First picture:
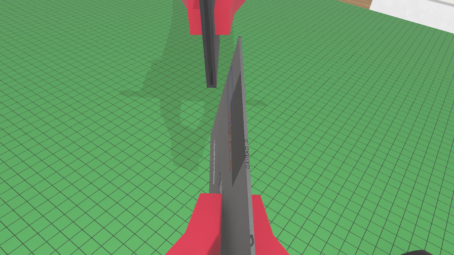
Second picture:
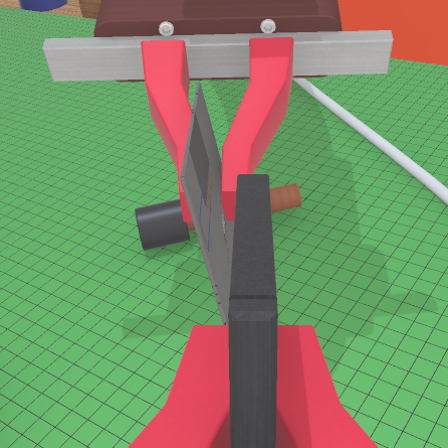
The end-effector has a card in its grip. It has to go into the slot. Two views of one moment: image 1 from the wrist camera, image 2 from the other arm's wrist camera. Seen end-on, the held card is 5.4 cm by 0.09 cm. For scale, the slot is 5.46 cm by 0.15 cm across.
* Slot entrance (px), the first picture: (208, 38)
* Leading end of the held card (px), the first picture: (223, 92)
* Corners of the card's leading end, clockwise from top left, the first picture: (237, 38), (240, 39), (213, 132), (211, 132)
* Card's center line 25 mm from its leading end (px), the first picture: (223, 142)
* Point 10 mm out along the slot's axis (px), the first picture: (206, 52)
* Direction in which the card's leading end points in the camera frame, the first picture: [-0.01, -0.76, 0.64]
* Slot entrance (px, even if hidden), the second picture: (253, 337)
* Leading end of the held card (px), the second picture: (217, 297)
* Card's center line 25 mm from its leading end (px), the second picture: (218, 244)
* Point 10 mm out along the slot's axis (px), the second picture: (253, 306)
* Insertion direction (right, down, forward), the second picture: [0.00, 0.37, -0.93]
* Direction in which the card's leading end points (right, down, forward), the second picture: [0.04, 0.37, -0.93]
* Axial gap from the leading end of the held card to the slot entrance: 25.6 mm
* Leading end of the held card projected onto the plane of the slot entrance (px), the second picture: (209, 374)
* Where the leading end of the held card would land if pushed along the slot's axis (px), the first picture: (225, 52)
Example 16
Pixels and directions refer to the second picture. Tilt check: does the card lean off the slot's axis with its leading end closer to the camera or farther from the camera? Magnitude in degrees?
0.3° closer
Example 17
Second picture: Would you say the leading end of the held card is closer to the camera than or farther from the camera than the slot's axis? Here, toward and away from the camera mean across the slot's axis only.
Farther
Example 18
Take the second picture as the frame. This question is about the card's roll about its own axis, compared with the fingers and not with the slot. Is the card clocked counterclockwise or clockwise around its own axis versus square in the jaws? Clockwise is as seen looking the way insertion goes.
Clockwise
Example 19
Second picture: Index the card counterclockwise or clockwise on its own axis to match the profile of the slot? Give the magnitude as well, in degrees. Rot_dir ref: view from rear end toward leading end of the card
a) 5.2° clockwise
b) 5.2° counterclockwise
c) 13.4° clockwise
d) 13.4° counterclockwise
d
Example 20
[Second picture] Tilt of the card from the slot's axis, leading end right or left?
Right
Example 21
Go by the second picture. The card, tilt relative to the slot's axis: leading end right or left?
Right
